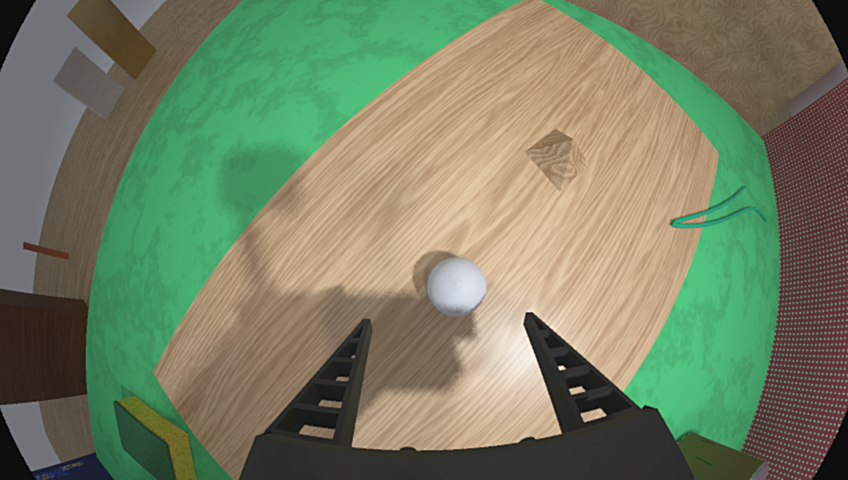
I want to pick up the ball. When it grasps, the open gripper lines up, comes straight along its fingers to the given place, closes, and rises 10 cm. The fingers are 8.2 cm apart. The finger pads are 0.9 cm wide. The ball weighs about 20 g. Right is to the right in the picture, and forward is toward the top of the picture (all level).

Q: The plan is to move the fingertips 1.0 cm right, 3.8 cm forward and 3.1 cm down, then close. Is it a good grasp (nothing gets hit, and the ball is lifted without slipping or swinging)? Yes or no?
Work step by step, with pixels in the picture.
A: Open fingertips: [397, 261] and [521, 256]
Their height above the table: 3.0 cm
Way in: clear.
The fingers overlap it by 1.4 cm from their tips.
They meet a corner or a slope.
That's too steep for friction to hold.
Answer: No
